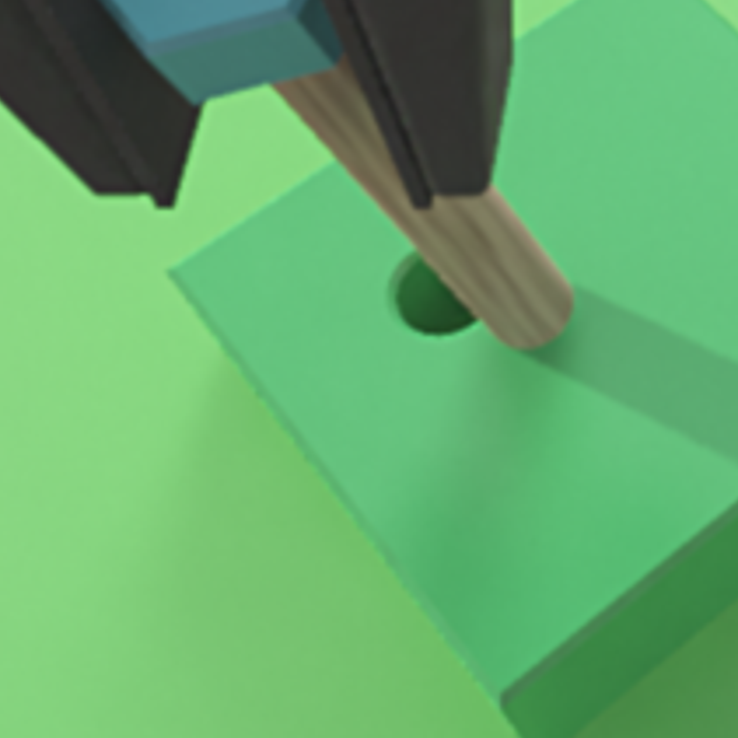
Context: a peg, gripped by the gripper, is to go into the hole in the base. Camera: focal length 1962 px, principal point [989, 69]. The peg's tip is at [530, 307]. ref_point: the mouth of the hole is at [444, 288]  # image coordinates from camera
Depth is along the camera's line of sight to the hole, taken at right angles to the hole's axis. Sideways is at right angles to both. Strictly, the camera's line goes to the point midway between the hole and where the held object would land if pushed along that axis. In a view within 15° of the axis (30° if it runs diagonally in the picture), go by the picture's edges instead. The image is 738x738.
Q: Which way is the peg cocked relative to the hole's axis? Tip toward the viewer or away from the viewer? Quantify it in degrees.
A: 0 degrees
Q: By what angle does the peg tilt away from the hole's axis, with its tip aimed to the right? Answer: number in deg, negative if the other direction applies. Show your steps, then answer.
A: Tip at [530, 307]
30 mm back along its center line: [357, 99]
If it were straight, that would be at [427, 65]
The difference has a component of 77.5 px to the left
At about 17.85 px/mm, that's 77.5 / 17.85 = 4.3 mm
Its upper end leans asin(4.3 / 30) = 8° that way, so its tip points to the right
Answer: 8
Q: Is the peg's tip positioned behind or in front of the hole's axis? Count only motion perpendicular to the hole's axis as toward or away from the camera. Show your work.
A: Tip at [530, 307], hole at [444, 288]
Gap along the axis ≈ 0.6 mm
Pushed straight in, it lands at [532, 311]
Its miss has a component of 57.9 px toward the viewer
Scale that way ≈ 11.92 px/mm
Offset = 57.9 / 11.92 = 4.9 mm
Answer: In front
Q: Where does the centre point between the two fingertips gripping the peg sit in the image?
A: [314, 133]
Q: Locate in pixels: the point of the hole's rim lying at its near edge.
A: [462, 327]
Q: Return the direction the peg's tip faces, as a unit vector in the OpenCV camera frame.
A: [0.13, 0.50, 0.85]
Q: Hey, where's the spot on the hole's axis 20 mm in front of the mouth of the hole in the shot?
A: [370, 136]
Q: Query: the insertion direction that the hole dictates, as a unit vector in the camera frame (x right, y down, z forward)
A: [0.01, 0.57, 0.82]
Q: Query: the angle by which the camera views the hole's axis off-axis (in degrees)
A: 32 degrees
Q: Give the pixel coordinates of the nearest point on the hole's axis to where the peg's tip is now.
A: [442, 283]
